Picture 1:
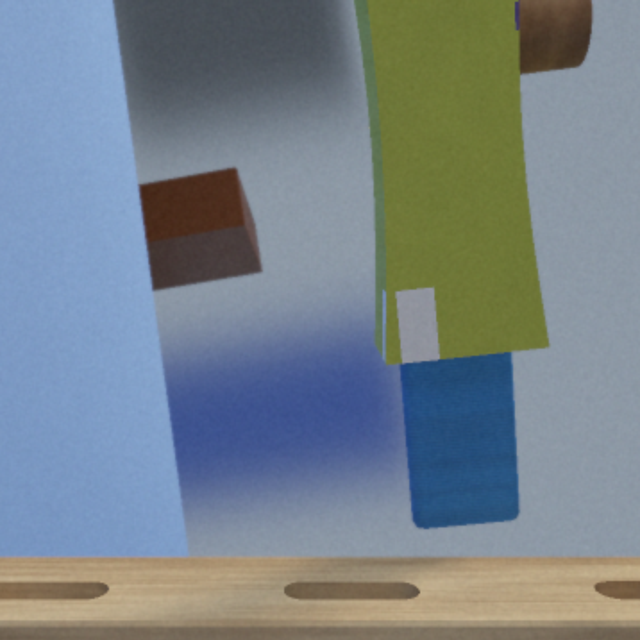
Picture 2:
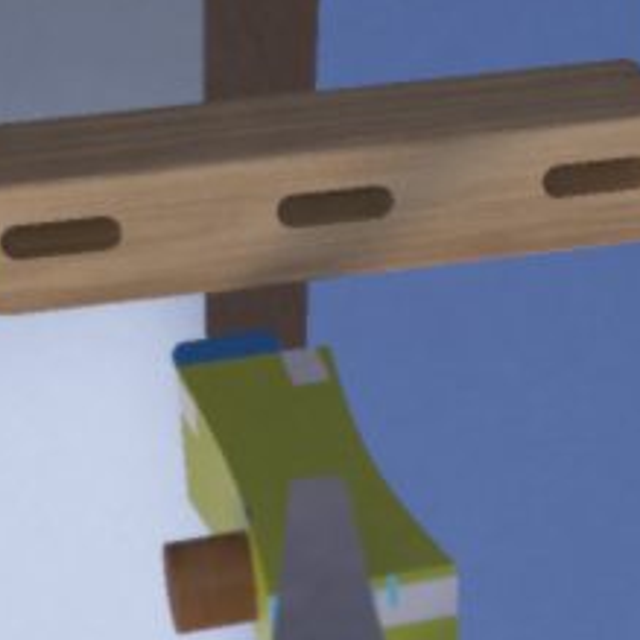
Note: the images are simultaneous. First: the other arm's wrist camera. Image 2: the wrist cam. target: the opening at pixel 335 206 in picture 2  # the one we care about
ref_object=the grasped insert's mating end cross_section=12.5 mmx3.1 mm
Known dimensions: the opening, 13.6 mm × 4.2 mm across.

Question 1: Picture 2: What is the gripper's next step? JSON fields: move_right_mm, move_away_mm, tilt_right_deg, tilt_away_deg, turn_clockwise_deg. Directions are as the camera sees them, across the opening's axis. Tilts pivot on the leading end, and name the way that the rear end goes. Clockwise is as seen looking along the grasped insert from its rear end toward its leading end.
{"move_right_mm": 16.4, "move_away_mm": -13.2, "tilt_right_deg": -6, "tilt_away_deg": -1, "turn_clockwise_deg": -2}
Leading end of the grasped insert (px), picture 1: [465, 520]
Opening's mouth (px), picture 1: [351, 590]
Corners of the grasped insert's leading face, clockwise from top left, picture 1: [414, 520], [513, 511], [519, 520], [417, 529]
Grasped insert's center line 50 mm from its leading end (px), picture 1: [436, 67]
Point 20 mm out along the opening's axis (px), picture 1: [355, 395]
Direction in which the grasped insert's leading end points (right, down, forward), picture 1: [0.11, 0.96, 0.24]
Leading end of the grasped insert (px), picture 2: [223, 347]
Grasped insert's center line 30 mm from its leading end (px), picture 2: [275, 459]
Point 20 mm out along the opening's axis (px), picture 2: [357, 271]
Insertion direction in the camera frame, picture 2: [-0.20, -0.40, 0.90]
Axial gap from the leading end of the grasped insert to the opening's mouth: 1.8 mm
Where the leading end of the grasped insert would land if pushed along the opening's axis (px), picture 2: [222, 341]
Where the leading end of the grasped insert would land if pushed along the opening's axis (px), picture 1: [465, 535]
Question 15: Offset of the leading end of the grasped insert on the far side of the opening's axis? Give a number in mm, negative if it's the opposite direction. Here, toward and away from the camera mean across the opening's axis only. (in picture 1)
17.3
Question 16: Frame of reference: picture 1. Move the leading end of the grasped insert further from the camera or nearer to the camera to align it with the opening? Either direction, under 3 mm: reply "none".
Nearer
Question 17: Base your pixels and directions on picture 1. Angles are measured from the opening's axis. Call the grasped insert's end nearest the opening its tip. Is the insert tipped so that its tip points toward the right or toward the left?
Its tip points toward the right.
